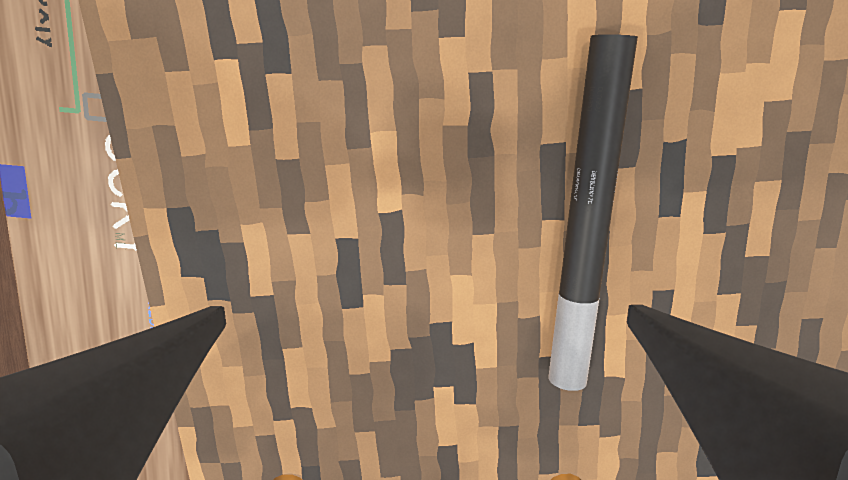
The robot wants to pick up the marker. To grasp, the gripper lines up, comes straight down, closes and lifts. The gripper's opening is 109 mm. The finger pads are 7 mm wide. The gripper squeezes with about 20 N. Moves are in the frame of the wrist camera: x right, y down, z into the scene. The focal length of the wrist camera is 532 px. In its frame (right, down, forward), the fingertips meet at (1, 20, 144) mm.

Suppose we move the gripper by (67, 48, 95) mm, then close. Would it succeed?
No.

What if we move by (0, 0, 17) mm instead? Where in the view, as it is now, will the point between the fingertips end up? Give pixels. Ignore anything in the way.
(425, 306)

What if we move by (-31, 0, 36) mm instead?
(332, 299)

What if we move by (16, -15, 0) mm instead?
(485, 258)

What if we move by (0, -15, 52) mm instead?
(425, 253)

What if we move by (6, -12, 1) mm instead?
(448, 269)
